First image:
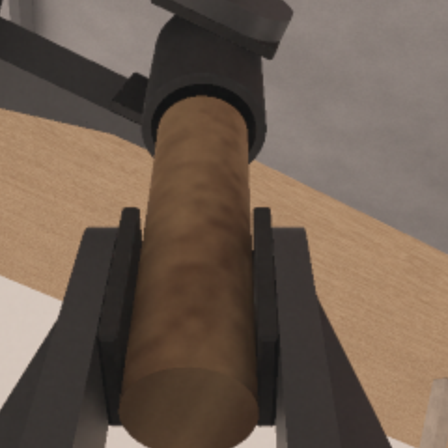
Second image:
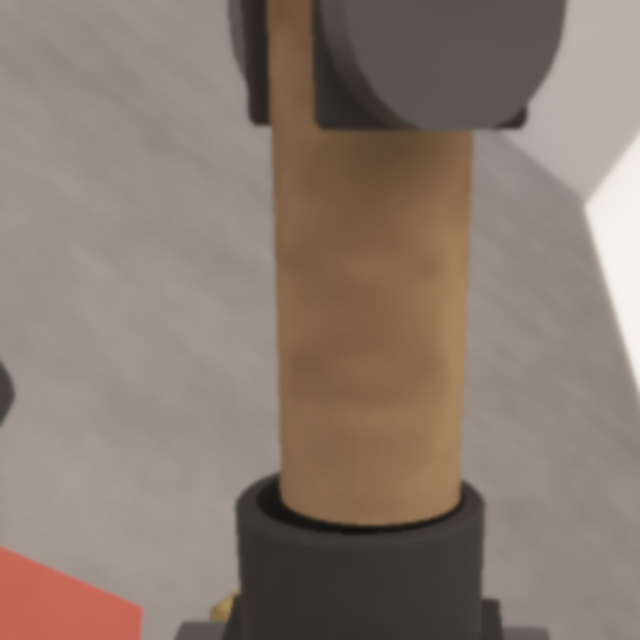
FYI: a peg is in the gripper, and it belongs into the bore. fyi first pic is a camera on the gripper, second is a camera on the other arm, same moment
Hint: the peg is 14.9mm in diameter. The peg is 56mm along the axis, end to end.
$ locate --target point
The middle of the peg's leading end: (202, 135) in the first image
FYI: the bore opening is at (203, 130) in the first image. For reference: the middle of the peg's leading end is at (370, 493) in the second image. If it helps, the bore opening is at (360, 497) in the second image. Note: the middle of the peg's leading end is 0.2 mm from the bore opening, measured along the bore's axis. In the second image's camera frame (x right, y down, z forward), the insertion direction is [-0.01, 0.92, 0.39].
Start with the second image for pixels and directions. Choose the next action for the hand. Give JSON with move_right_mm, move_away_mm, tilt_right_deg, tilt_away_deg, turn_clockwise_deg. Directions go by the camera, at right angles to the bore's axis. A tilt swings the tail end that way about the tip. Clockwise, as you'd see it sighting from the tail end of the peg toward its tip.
{"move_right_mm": -0.8, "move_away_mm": -0.1, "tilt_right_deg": -1, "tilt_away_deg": 0, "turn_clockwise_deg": 0}
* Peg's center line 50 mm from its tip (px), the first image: (190, 372)
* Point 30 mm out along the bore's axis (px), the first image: (196, 247)
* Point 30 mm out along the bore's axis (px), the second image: (358, 106)
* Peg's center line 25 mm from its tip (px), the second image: (372, 175)
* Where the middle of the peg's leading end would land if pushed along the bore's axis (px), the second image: (370, 496)
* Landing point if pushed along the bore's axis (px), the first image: (202, 134)

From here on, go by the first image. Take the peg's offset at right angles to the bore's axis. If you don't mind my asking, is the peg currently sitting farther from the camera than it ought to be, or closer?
farther
